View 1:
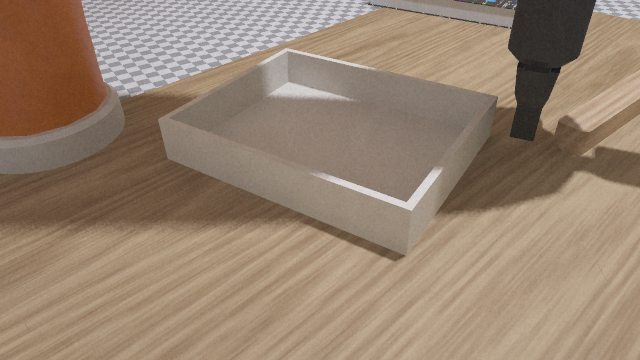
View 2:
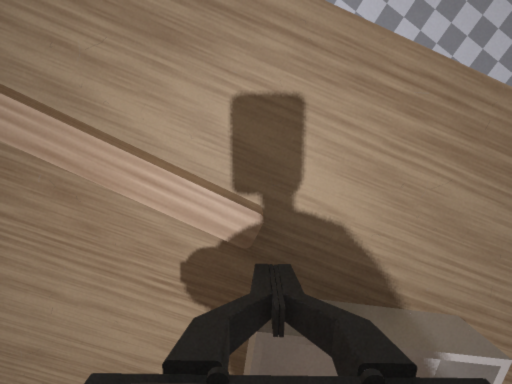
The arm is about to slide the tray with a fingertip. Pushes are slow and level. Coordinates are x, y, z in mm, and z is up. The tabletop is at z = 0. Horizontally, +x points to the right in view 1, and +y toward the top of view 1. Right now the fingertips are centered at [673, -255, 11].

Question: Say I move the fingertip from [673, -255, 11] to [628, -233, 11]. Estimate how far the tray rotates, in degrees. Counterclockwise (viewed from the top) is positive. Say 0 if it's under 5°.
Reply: 11
